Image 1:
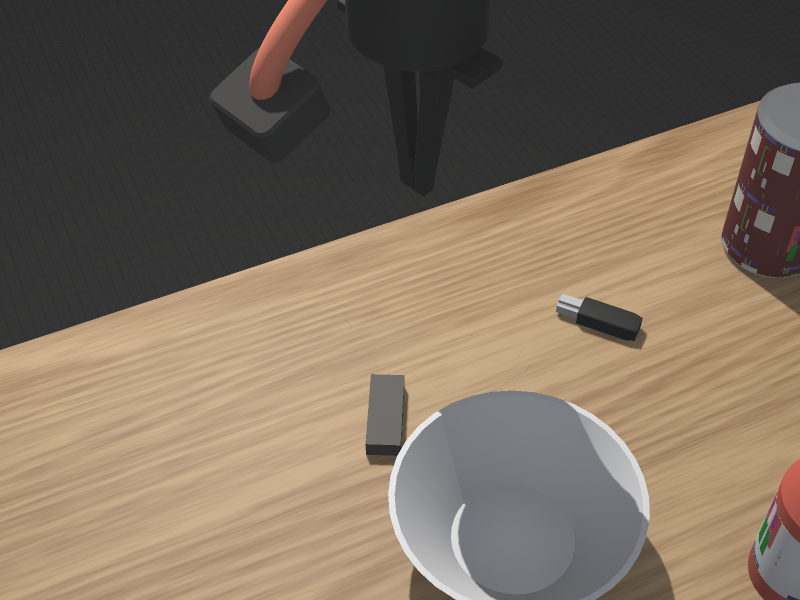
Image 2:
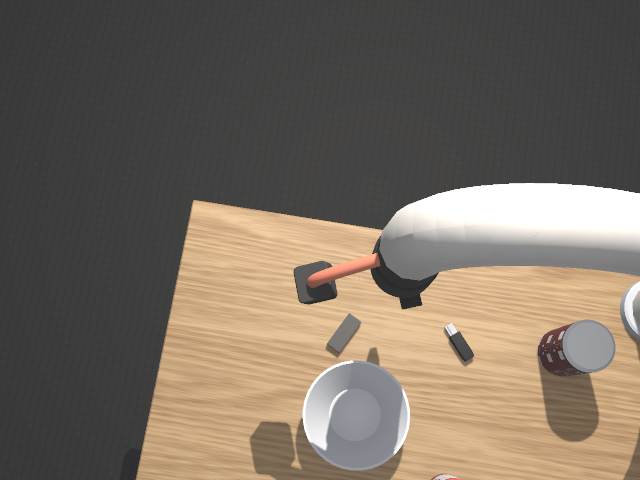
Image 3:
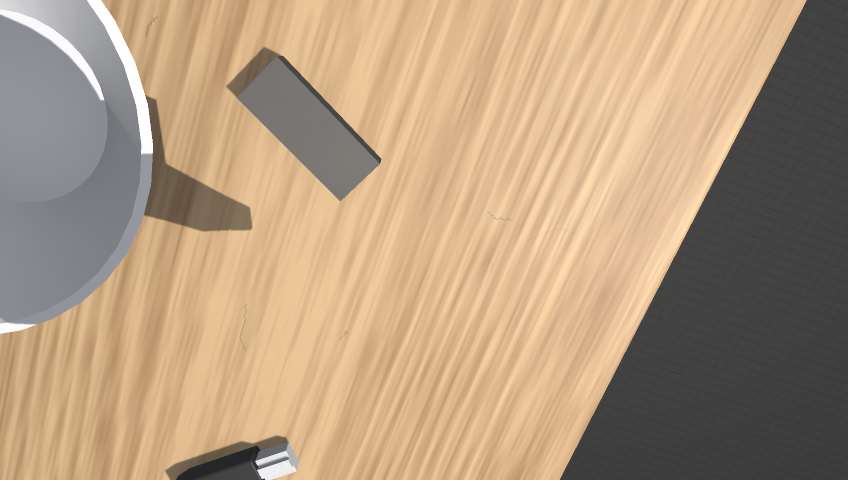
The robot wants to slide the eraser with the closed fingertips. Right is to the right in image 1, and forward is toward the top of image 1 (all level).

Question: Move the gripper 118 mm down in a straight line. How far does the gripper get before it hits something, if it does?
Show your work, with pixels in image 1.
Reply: Path of the gripper's tip: (416, 184) to (415, 315)
Height above the table: 128 mm to 9 mm
Nothing is in the way.
Answer: All the way
